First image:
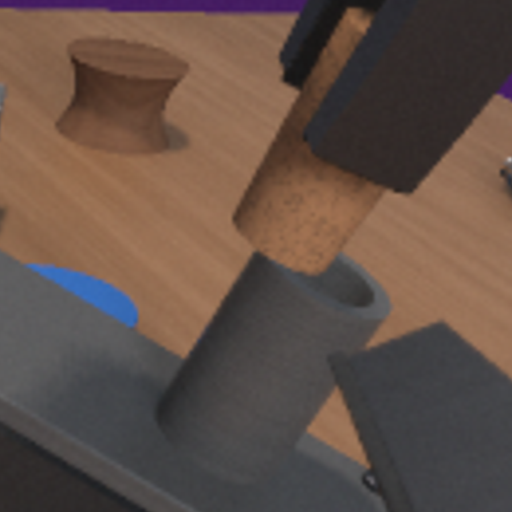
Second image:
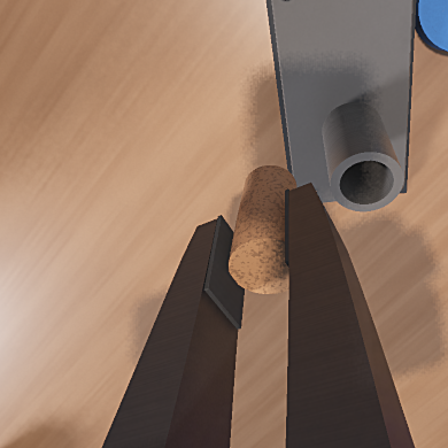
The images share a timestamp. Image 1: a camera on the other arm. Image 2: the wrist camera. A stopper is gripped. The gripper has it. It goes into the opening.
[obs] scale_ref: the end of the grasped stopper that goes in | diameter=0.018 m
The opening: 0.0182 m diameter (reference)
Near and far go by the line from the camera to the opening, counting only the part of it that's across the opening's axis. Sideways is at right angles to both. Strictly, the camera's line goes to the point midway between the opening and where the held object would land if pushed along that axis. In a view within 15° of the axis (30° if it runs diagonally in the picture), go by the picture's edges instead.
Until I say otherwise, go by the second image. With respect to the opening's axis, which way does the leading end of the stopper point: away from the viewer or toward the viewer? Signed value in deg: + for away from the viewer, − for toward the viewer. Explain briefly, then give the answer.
Leading end at [270, 187]
30 mm back along its center line: [267, 256]
If it were straight, that would be at [267, 256]
The difference has a component of 0.0 px away from the viewer
At about 2.94 px/mm, that's 0.0 / 2.94 = 0.0 mm
Its back end leans asin(0.0 / 30) = 0° that way
Answer: 0
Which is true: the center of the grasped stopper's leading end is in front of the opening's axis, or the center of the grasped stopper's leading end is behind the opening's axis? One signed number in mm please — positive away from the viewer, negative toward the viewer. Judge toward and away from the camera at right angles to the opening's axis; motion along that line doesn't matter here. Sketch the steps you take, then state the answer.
The second image: leading end at [270, 187], opening at [366, 183]
The first image: leading end at [279, 240], opening at [326, 273]
Let g be the gap along the axis, d the offset away from the second image's camera, and s the offset to the right in the second image
s ≈ -30.7 mm
In the second image it looks -6.0 mm out along the axis: 0.59 g + 0.79 d + 0.13 s = -6.0
In the first image it looks 0.5 mm out along the axis: 0.93 g + 0.04 d + 0.35 s = 0.5
Solving: g = 12.6 mm, d = -12.0 mm
Answer: -12.0
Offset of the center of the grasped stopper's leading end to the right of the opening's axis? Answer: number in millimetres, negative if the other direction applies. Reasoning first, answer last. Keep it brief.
Leading end at [270, 187], opening at [366, 183]
Gap along the axis ≈ 12.6 mm
Pushed straight in, it lands at [271, 164]
Its miss has a component of 92.2 px to the left
Scale that way ≈ 3.01 px/mm
Offset = 92.2 / 3.01 = 30.6 mm
Answer: -30.6
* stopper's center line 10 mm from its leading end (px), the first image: [315, 185]
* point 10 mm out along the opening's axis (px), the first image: [359, 225]
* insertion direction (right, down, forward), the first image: [-0.39, 0.74, 0.56]
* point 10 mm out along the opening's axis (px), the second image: [371, 201]
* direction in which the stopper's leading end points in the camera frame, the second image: [0.01, -0.56, 0.83]
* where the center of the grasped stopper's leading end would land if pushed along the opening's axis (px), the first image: [237, 306]
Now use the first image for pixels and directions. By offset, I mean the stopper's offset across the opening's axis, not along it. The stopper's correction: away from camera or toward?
Away from the camera.
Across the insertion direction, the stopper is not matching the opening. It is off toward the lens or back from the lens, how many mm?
Toward the lens, 31.6 mm.
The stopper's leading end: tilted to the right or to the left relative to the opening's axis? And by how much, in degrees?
0°
